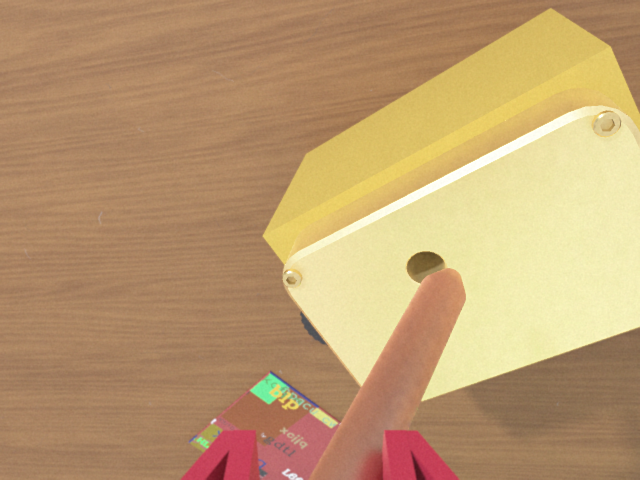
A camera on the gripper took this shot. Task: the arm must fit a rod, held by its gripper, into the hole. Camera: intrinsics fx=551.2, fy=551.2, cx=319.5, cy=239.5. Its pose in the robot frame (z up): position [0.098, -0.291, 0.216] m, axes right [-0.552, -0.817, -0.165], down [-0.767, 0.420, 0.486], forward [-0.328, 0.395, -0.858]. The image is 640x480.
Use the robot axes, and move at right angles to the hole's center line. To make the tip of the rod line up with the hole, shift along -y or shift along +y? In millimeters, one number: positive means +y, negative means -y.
13.6
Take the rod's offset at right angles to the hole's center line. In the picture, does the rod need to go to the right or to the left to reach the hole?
It needs to go to the left.
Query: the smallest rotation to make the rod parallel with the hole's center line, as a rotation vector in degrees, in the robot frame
[17, -7, 0]
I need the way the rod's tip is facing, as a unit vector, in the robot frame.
[-0.11, -0.28, -0.95]
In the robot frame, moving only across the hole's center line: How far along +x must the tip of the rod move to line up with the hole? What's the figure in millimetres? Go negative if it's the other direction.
-15.2
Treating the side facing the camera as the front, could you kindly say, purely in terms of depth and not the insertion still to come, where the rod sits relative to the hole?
In front of it
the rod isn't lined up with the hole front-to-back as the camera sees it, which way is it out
forward, toward the camera
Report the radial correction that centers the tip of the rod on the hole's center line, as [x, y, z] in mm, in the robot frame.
[-15.2, 13.6, 0.0]
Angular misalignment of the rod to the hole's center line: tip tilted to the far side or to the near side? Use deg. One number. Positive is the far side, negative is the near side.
-2
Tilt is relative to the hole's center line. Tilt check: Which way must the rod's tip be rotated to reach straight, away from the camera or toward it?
The tip must be rotated 2° away from the camera.
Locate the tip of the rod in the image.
[450, 277]
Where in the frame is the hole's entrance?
[426, 268]
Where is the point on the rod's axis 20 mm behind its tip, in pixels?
[417, 343]
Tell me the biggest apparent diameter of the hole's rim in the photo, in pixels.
39
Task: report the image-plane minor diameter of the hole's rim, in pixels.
33
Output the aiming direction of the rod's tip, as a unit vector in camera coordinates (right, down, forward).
[0.45, -0.49, 0.74]
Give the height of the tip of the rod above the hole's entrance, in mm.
34.7
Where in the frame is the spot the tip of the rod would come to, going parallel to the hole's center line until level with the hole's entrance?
[445, 200]
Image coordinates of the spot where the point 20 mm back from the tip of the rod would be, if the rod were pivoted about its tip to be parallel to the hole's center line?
[455, 345]
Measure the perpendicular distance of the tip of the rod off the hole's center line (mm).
20.3
